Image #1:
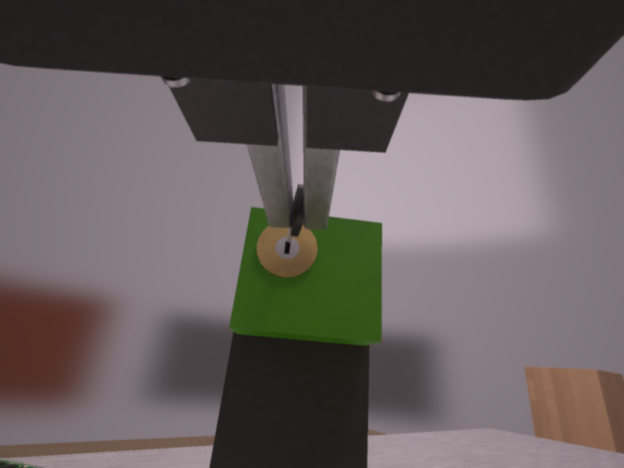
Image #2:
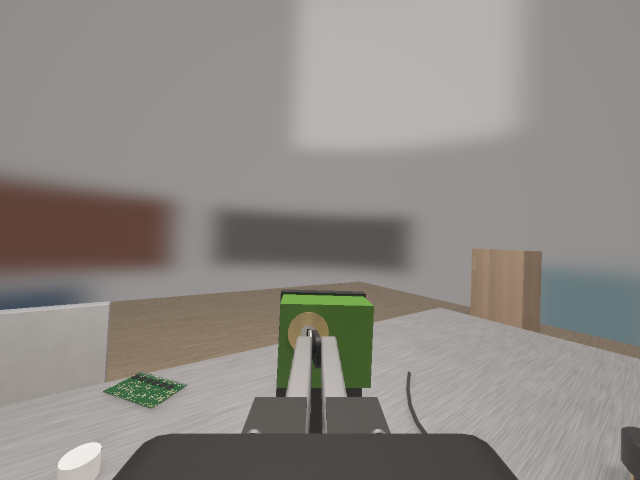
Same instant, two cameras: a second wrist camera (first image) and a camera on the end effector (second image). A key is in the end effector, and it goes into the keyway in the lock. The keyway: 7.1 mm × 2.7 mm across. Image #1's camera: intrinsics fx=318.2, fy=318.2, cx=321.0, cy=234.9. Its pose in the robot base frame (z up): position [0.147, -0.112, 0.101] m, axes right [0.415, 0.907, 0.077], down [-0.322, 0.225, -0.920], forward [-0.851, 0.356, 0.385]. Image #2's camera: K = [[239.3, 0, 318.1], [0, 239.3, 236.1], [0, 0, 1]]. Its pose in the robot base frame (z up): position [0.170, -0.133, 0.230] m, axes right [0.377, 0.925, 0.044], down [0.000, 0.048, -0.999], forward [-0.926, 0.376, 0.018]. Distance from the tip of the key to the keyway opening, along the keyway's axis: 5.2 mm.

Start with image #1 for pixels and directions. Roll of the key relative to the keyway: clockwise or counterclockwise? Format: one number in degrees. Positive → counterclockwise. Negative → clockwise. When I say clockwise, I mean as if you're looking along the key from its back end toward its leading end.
2.4

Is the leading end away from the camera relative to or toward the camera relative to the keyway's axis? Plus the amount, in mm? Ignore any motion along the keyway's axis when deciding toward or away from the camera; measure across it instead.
Away, 3.0 mm

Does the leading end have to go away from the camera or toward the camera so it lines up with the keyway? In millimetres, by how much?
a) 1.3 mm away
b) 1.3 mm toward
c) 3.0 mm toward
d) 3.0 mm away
c

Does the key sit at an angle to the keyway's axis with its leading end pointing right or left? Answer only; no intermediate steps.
Left

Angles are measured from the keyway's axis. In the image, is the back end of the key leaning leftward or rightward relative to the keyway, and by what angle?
Rightward, 6.0°

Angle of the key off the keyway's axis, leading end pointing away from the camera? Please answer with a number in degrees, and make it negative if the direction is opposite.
-2.1
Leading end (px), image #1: (288, 238)
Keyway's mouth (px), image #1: (287, 247)
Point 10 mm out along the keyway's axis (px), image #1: (287, 240)
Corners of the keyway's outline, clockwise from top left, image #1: (285, 241), (290, 241), (289, 254), (283, 253)
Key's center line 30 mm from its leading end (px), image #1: (297, 211)
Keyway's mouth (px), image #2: (308, 333)
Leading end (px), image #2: (309, 332)
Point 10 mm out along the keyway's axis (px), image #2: (308, 338)
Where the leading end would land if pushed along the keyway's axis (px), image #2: (308, 329)
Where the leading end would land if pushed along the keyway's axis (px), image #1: (288, 242)

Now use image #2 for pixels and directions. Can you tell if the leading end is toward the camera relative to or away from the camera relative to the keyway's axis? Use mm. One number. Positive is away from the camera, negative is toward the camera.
-3.0

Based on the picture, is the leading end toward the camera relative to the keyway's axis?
Yes
